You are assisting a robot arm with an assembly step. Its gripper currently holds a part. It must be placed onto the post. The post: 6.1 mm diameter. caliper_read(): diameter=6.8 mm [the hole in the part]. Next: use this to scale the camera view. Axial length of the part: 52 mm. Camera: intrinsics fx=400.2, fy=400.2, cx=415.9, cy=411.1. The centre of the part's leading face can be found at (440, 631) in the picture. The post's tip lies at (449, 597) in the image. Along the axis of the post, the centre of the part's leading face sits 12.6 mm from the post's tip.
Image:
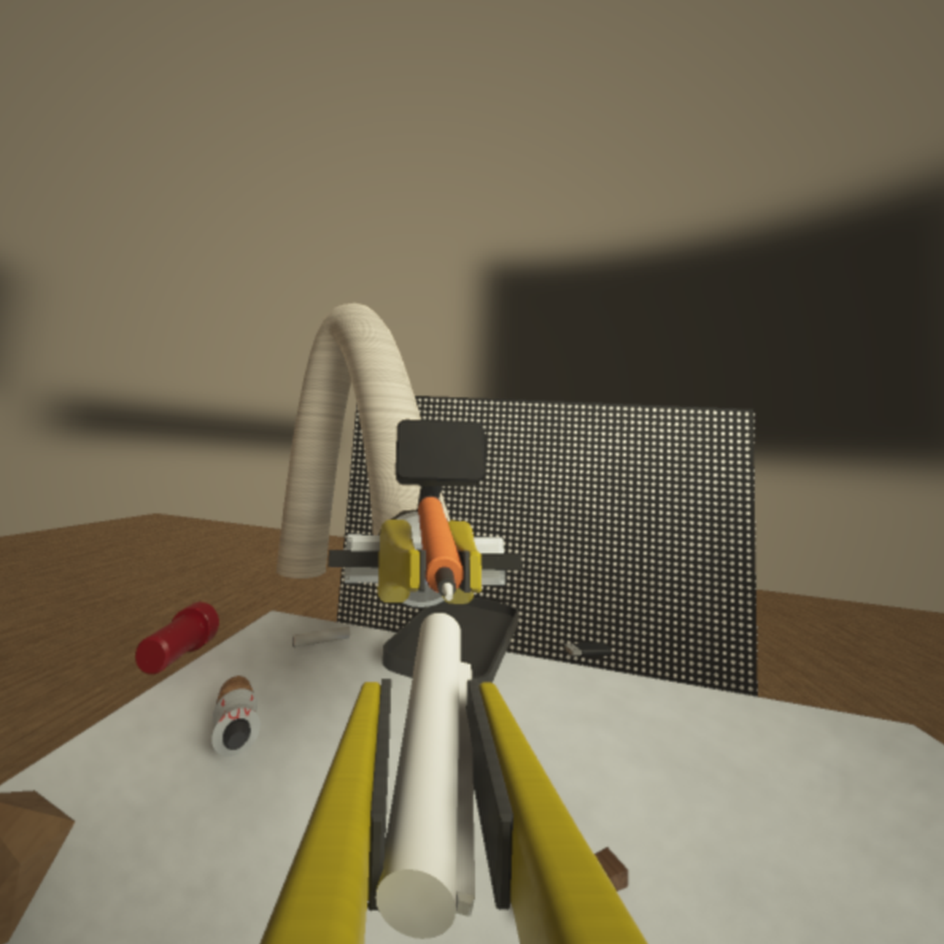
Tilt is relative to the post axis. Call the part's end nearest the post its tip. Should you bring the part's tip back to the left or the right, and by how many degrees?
The left, 9°
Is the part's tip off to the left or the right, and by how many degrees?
The right, 9°
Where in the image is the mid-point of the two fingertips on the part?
(428, 709)
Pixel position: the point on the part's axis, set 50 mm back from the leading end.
(417, 887)
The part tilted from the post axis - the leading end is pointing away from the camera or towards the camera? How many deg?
Towards, 2 degrees
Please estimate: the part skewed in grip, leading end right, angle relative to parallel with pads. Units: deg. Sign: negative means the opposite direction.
8
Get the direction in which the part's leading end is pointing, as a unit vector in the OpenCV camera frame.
[0.12, -0.11, 0.99]
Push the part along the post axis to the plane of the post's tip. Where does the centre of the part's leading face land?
(436, 604)
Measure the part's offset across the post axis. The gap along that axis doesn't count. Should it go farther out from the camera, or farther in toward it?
Farther in toward the camera, 1 mm.
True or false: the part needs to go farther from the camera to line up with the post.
False
